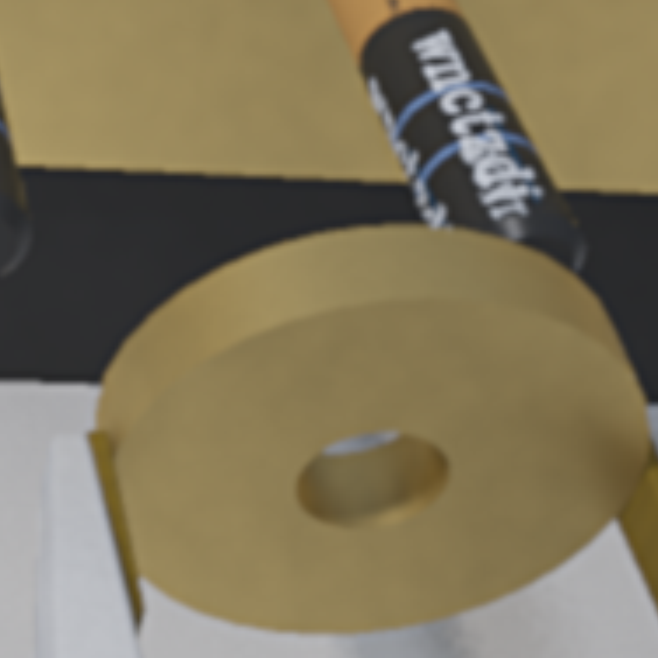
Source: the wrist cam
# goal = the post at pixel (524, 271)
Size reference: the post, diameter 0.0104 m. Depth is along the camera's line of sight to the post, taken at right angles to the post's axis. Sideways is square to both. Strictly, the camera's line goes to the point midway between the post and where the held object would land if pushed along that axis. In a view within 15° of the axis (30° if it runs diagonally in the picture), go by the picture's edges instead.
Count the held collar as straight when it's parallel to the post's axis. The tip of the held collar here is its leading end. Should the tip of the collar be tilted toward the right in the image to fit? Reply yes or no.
no

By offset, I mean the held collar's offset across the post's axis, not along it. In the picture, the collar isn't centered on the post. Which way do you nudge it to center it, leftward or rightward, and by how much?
Rightward, 15.9 mm
